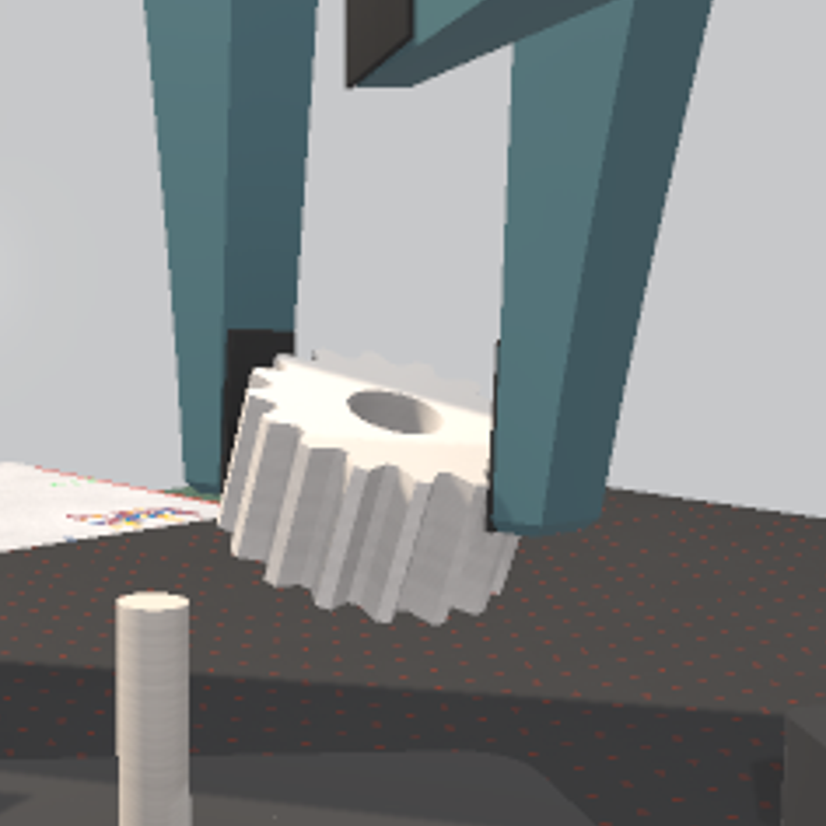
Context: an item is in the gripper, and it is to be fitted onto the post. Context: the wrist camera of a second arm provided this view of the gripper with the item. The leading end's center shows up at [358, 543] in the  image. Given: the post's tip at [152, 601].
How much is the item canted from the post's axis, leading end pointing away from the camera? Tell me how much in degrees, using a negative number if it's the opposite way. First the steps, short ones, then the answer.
If it were straight, the item would be seen about 79° from end-on
It's seen about 62° from end-on
Its top leans 79 - 62 = 17° nearer to the camera, so its leading end points further from the camera
Answer: 17

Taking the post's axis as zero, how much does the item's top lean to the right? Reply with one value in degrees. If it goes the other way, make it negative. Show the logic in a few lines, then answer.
Leading end at [358, 543]
10 mm back along its center line: [378, 472]
If it were straight, that would be at [358, 463]
The difference has a component of 17.4 px to the right
At about 8.56 px/mm, that's 17.4 / 8.56 = 2.0 mm
Its top leans asin(2.0 / 10) = 12° that way, so its leading end points to the left
Answer: 12

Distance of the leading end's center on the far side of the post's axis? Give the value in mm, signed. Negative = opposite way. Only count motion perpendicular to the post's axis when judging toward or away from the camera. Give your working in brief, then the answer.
Leading end at [358, 543], post at [152, 601]
Gap along the axis ≈ 8.3 mm
Pushed straight on, it lands at [357, 609]
Its miss has a component of 3.9 px nearer to the camera
Scale that way ≈ 1.89 px/mm
Offset = 3.9 / 1.89 = 2.1 mm
Answer: -2.1
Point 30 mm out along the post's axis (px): [151, 367]
